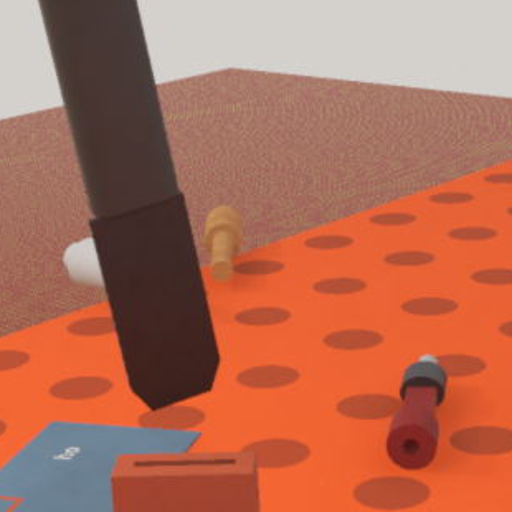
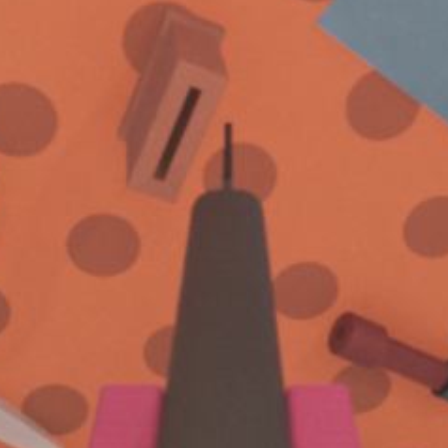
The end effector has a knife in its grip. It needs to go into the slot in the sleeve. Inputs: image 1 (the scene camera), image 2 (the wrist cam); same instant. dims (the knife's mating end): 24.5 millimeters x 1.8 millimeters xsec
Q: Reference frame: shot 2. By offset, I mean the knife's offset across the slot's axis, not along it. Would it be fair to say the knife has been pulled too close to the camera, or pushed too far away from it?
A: pushed

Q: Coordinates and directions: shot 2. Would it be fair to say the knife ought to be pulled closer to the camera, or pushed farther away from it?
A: pulled

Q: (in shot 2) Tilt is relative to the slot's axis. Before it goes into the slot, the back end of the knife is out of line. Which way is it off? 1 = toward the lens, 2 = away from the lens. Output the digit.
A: 1

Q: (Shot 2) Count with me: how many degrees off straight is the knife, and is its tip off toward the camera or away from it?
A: 11 degrees, away from the camera.

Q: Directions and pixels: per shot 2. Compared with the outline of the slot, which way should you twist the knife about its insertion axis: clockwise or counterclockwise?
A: Twist it clockwise.

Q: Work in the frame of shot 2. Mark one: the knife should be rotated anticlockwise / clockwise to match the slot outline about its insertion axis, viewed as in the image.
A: clockwise

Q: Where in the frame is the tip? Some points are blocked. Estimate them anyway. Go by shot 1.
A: (181, 400)

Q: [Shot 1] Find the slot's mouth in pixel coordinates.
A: (184, 462)

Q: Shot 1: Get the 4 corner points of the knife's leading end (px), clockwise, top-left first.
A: (151, 410), (210, 389), (211, 390), (152, 411)

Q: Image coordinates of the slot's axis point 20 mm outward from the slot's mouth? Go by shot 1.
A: (179, 388)

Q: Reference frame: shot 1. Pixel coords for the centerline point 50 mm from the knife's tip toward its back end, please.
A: (141, 227)

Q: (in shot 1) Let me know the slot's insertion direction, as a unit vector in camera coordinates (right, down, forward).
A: [0.06, 0.98, 0.20]

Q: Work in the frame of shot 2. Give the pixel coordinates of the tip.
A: (228, 166)

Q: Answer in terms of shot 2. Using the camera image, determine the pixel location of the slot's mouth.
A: (176, 135)

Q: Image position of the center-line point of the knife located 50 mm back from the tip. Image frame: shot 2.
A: (227, 236)

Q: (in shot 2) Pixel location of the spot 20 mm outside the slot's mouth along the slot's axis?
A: (181, 169)

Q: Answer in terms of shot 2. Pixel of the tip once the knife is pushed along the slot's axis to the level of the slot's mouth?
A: (223, 146)

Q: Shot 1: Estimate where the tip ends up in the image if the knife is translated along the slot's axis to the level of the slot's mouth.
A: (184, 443)
